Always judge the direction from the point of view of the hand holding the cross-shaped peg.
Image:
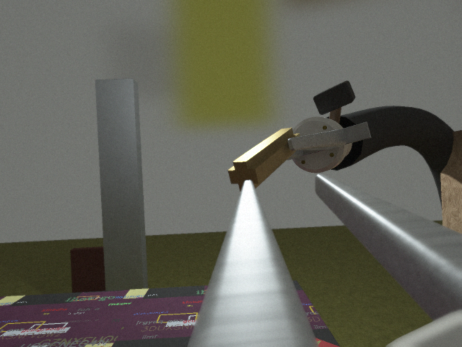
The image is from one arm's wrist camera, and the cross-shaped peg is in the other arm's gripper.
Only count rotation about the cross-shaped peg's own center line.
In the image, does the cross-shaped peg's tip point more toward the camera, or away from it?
toward

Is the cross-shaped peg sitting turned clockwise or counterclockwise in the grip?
counterclockwise
